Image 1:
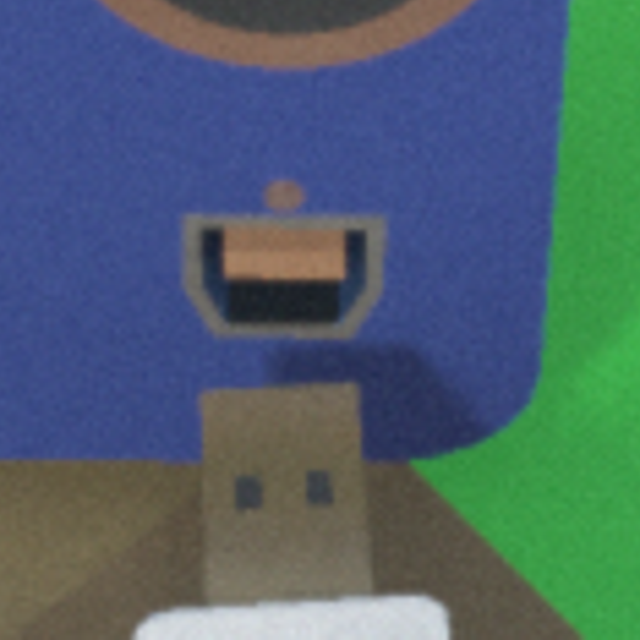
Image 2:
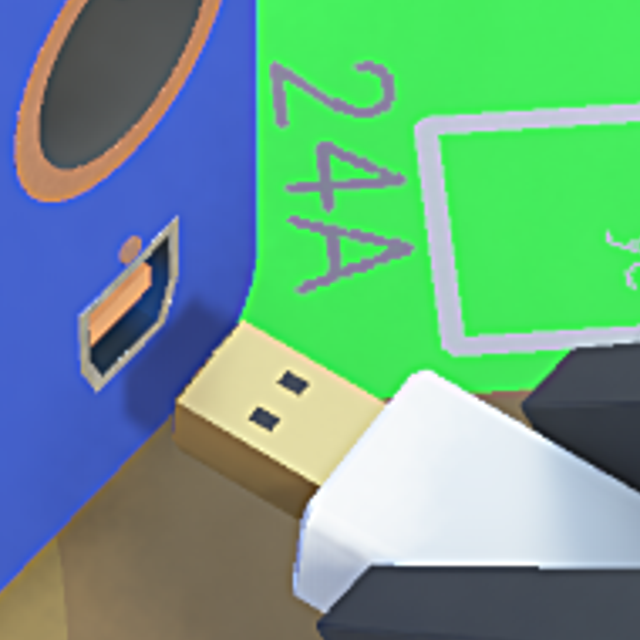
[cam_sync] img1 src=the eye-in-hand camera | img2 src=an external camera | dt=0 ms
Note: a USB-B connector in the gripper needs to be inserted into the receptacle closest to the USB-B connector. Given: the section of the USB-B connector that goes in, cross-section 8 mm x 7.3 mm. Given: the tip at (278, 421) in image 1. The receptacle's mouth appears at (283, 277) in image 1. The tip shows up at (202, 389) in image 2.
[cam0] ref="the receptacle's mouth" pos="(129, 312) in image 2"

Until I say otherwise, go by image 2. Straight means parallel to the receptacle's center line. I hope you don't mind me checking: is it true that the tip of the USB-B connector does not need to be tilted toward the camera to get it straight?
Yes

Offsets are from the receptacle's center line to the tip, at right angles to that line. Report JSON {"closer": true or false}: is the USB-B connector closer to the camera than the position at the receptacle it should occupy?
{"closer": false}

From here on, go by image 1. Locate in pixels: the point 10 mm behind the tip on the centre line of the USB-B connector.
(287, 612)

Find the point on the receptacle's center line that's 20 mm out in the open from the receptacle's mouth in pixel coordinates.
(272, 634)

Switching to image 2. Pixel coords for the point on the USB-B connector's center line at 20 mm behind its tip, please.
(457, 539)

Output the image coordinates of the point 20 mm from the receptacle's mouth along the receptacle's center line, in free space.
(371, 458)

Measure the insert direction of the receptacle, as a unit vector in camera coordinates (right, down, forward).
[-0.76, -0.48, 0.44]

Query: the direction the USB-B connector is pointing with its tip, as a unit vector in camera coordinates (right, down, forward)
[-0.81, -0.48, 0.33]

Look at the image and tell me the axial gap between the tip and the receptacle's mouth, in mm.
6.2 mm

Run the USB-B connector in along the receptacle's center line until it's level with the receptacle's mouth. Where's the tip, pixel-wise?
(129, 344)

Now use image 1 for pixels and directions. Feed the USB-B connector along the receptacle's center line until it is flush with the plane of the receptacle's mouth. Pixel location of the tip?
(281, 319)

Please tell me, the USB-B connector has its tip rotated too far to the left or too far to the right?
Too far to the left.
